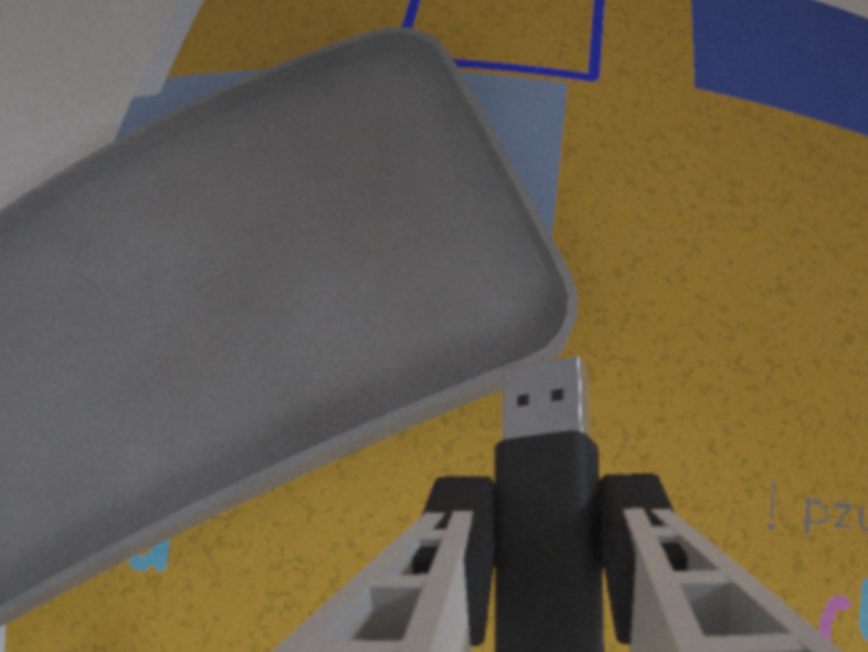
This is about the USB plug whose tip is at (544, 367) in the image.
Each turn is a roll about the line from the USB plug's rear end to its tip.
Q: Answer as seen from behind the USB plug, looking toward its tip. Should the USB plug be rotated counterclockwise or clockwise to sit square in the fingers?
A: Clockwise
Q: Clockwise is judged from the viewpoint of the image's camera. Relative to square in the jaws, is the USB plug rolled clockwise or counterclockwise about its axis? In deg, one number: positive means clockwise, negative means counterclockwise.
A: -20
